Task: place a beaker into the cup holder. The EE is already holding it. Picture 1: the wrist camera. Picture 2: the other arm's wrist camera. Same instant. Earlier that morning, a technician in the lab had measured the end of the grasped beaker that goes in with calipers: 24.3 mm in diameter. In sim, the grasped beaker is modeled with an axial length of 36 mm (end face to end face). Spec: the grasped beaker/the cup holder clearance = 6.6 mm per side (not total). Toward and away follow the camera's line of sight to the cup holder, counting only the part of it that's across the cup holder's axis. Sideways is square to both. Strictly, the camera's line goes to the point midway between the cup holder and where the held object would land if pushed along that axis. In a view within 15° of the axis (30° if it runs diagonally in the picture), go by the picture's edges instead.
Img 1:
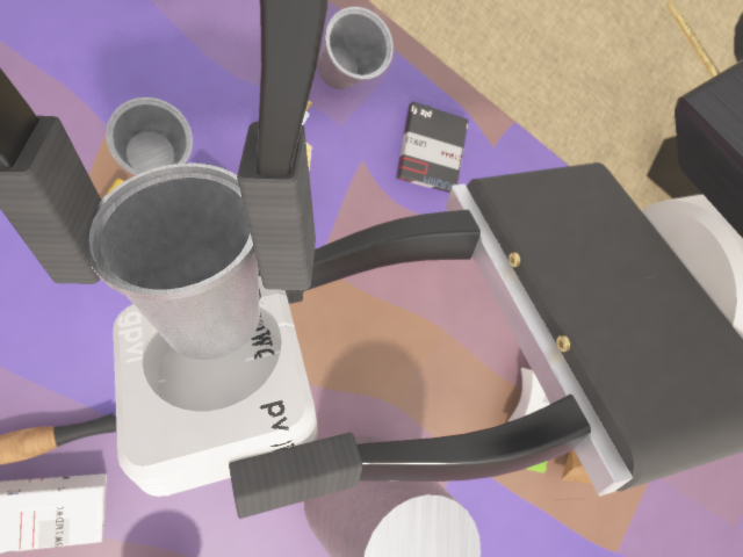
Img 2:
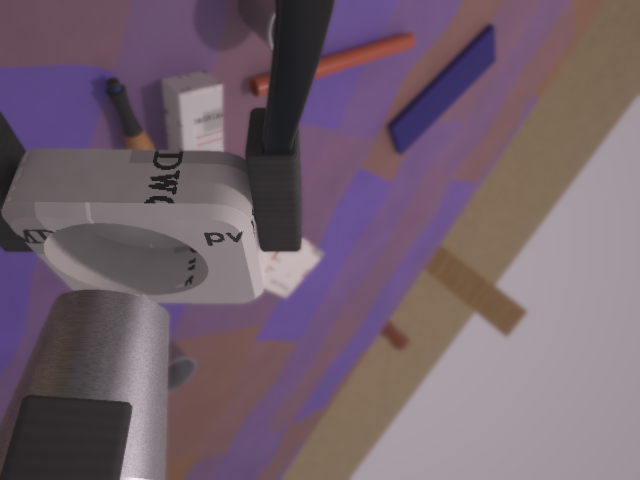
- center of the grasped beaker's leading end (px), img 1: (212, 317)
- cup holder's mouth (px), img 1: (212, 347)
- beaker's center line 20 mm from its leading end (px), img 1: (193, 271)
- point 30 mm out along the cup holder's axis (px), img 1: (185, 282)
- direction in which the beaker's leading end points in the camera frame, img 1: [-0.01, 0.59, 0.81]
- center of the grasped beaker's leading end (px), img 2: (113, 311)
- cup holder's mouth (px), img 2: (129, 263)
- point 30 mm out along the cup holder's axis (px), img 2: (102, 390)
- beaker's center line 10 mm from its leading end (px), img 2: (103, 355)
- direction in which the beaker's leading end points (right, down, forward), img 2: [0.00, -0.87, 0.49]
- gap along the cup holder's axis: 13.4 mm
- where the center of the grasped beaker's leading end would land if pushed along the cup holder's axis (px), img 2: (124, 258)
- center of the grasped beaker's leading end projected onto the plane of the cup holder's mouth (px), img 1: (222, 343)
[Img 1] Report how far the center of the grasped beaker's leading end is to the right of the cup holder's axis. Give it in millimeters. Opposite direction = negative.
2.7
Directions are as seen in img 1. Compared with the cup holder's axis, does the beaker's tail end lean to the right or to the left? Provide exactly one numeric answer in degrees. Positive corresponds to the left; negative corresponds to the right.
0
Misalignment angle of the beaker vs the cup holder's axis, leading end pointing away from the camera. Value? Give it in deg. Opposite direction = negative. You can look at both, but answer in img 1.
0
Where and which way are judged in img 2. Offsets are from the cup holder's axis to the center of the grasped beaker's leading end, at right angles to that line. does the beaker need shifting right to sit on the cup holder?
yes
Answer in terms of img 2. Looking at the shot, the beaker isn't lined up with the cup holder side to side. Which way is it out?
Left
